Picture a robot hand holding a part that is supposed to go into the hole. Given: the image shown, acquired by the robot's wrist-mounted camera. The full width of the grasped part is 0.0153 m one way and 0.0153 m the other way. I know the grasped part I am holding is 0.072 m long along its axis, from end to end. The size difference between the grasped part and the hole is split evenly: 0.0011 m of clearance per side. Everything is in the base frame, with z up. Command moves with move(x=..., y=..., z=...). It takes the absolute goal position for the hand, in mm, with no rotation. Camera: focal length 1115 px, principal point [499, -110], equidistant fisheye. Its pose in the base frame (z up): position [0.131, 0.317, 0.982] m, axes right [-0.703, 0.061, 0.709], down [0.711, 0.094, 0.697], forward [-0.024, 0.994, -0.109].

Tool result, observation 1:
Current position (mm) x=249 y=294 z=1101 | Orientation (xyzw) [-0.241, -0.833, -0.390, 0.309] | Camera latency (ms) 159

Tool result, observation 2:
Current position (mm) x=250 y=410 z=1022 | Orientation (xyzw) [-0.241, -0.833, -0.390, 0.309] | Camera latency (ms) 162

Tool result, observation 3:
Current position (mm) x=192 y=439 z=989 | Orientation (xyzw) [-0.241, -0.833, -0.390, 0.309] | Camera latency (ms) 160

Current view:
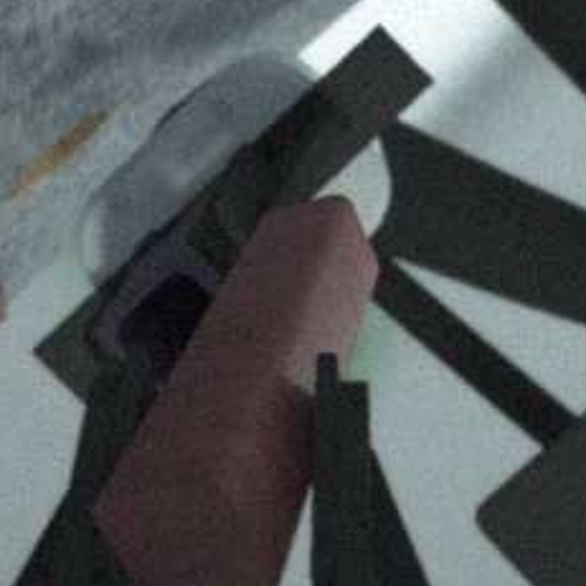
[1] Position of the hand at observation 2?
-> x=250 y=410 z=1022
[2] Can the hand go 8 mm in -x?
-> move(x=184, y=439, z=989)
